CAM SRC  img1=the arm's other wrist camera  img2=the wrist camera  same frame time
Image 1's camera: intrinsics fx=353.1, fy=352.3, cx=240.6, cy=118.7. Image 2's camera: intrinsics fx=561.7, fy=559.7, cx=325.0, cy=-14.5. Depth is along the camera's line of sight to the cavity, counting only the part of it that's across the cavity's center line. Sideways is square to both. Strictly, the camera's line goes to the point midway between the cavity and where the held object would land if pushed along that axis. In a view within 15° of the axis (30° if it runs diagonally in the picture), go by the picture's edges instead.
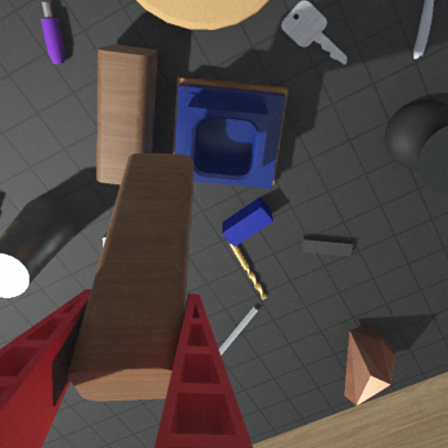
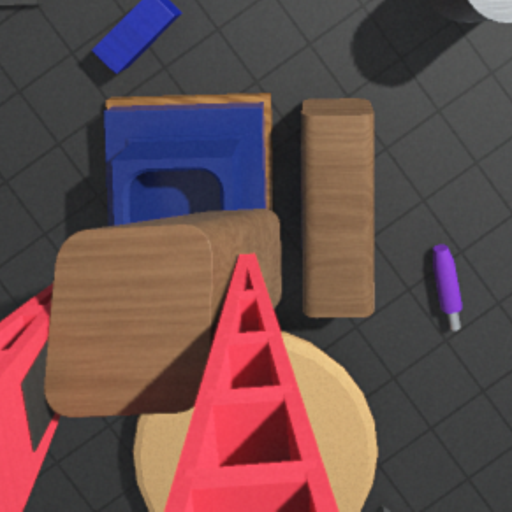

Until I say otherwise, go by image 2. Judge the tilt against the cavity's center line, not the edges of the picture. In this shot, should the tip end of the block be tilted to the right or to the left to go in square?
It should be tilted to the left.

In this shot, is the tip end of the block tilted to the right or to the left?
It's tilted to the right.

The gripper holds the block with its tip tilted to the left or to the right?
The tip is tilted to the right.

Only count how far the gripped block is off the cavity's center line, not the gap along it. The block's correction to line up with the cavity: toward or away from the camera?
Away

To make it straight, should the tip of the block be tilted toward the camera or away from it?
The tip should be tilted 18° toward the camera.

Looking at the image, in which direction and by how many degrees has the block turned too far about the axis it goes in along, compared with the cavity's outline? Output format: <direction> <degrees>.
counterclockwise 2

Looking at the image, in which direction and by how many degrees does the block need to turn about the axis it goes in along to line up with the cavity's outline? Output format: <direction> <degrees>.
clockwise 2

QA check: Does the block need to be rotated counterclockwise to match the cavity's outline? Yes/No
No

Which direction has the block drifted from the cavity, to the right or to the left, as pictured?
It has drifted to the right.
